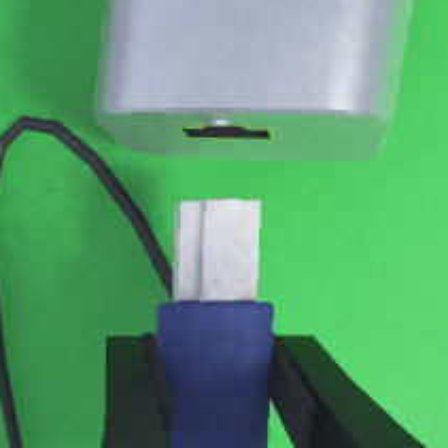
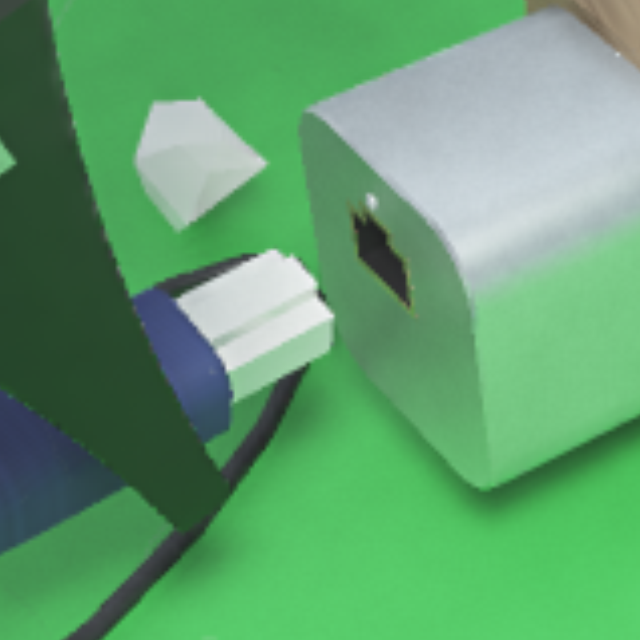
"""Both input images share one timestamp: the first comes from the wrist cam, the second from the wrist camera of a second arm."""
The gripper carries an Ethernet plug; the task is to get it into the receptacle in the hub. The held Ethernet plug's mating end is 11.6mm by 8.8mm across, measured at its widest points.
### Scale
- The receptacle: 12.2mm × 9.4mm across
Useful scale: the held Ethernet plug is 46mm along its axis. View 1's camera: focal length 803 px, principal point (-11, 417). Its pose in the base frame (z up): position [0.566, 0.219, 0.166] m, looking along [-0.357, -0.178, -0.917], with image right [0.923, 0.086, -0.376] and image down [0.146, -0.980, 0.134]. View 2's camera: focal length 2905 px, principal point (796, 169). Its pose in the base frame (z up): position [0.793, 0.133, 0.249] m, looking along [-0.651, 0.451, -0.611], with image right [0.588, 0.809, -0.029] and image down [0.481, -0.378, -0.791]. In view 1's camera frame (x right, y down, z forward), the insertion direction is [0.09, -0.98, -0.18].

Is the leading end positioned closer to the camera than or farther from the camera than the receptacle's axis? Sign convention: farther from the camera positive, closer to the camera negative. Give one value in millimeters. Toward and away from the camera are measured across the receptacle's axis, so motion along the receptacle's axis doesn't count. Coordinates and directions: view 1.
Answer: 0.7
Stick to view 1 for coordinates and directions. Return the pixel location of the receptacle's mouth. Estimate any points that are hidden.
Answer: (226, 133)
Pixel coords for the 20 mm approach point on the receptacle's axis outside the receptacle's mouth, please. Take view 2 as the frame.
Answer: (226, 329)
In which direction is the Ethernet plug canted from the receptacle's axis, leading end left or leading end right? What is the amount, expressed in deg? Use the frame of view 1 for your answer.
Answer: Left, 6 degrees
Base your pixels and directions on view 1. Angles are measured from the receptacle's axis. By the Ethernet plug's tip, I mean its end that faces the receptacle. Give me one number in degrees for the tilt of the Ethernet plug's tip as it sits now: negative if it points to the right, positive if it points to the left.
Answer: +6°
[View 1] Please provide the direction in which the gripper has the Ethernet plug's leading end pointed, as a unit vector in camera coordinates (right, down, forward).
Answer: [-0.01, -0.99, -0.14]
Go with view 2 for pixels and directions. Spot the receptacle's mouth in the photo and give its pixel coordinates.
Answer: (381, 259)
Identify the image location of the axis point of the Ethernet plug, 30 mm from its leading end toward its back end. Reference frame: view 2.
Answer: (75, 420)
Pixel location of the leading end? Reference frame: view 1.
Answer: (216, 203)
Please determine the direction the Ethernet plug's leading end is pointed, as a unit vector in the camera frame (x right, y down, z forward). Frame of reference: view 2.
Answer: [0.75, -0.42, 0.52]
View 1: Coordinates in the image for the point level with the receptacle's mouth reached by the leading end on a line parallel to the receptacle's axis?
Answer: (225, 134)
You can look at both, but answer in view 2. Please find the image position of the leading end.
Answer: (304, 298)
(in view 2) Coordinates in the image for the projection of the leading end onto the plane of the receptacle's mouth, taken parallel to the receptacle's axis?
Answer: (381, 263)
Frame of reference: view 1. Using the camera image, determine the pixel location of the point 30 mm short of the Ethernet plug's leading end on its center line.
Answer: (210, 397)
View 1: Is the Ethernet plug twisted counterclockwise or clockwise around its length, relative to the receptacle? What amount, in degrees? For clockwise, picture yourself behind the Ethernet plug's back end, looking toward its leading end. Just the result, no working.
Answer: Clockwise, 16 degrees
